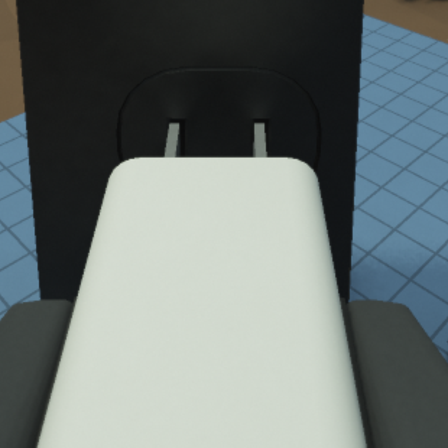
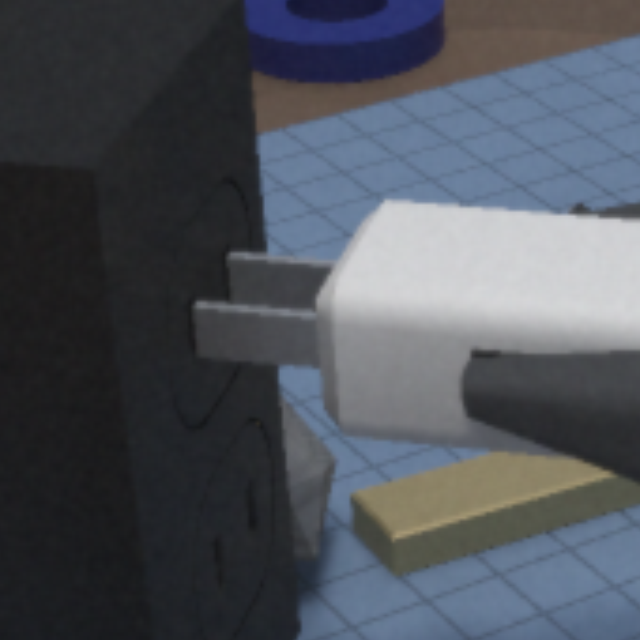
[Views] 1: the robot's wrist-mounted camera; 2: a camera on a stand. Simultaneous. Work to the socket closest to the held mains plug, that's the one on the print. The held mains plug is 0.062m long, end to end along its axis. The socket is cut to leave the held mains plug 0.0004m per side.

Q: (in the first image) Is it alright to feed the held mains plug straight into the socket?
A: Yes. It's lined up and straight, so guide it straight in.
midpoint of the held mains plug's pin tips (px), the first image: (217, 140)
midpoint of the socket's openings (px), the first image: (219, 141)
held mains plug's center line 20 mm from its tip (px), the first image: (213, 235)
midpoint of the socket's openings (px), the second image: (211, 304)
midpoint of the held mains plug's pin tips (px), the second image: (212, 303)
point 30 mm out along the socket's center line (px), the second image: (464, 326)
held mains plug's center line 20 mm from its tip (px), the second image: (380, 318)
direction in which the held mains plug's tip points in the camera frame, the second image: [-0.98, -0.11, 0.17]
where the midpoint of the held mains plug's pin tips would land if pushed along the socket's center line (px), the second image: (210, 303)
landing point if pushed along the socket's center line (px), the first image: (217, 139)
